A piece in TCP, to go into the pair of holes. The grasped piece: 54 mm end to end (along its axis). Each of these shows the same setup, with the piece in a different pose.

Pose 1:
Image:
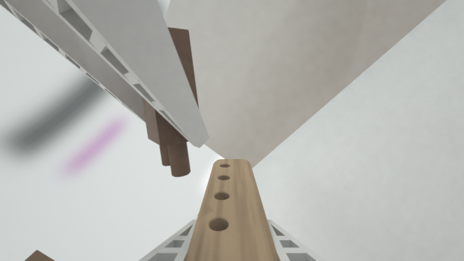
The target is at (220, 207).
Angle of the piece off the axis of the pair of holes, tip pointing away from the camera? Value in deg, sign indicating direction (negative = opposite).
-5.4
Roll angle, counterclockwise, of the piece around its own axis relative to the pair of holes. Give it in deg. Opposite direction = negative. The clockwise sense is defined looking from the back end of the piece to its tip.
29.8
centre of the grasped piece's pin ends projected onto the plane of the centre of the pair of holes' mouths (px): (177, 208)

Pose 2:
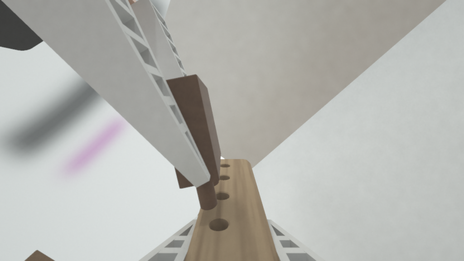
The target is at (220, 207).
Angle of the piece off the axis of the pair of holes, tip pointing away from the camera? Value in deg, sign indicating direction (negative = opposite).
-2.8
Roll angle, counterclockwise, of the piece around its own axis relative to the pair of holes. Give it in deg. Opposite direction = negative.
2.8
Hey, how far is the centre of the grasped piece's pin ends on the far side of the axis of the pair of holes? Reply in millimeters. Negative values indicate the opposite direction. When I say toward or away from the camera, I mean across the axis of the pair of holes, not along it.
4.3
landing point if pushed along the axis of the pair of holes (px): (211, 203)

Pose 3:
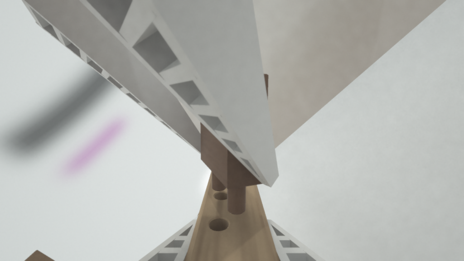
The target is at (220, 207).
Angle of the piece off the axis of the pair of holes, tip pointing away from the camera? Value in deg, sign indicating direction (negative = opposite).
-3.3
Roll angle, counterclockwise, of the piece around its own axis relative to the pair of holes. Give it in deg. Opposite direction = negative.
21.7
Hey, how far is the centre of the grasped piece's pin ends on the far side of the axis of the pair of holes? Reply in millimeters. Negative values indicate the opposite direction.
-1.4
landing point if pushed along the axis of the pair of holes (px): (226, 209)

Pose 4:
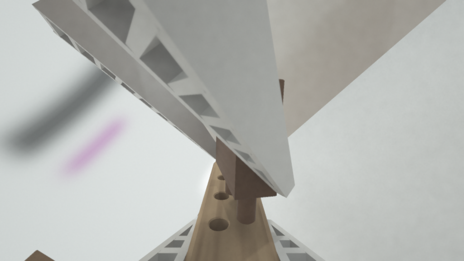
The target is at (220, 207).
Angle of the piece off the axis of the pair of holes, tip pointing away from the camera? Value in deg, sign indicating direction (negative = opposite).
-1.1
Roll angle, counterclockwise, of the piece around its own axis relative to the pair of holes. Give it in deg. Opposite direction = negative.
13.4
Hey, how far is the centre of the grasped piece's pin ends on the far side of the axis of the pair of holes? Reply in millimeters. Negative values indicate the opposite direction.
-3.6
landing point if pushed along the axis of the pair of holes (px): (238, 211)

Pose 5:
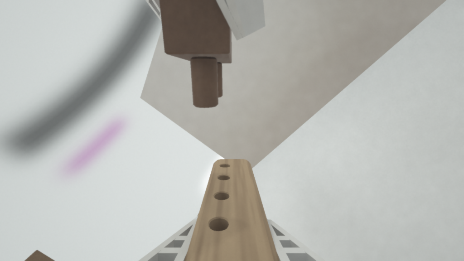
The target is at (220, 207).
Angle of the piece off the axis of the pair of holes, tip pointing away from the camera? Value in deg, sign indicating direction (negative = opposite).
7.9
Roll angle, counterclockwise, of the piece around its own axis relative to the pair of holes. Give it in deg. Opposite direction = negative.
-0.5
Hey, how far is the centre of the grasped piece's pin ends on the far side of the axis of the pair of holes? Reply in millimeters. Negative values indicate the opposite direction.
-13.7
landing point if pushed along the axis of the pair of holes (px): (212, 227)

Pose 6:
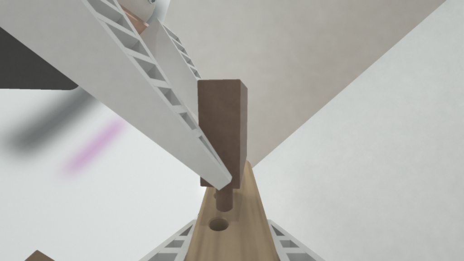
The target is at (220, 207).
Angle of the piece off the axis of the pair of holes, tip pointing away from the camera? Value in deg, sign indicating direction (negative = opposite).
0.0
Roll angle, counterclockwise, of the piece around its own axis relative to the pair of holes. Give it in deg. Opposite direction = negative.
-8.1
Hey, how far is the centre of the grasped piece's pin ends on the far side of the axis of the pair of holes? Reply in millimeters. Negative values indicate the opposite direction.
4.3
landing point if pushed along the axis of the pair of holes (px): (228, 202)

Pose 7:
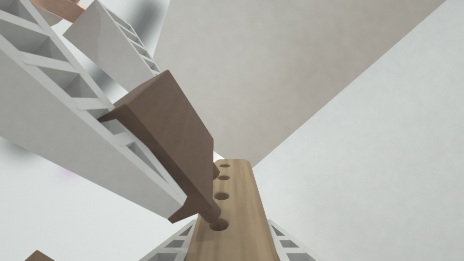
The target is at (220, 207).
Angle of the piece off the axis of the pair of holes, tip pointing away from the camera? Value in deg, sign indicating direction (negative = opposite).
19.2
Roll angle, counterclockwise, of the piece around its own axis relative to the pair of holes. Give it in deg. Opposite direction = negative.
0.0
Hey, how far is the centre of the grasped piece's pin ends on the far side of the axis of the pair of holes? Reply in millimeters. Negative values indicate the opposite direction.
-2.2
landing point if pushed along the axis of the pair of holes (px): (214, 210)

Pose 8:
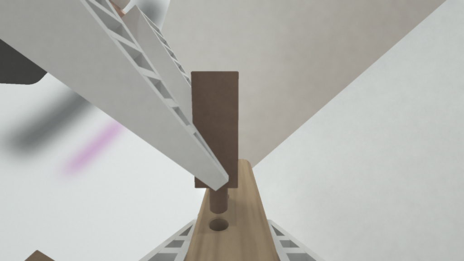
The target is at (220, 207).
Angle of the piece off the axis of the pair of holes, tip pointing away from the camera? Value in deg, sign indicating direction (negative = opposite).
0.0
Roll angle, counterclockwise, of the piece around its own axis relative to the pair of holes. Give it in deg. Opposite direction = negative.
0.0
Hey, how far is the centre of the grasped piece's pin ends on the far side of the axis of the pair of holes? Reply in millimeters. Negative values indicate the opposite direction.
0.0
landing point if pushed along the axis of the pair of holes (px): (220, 207)
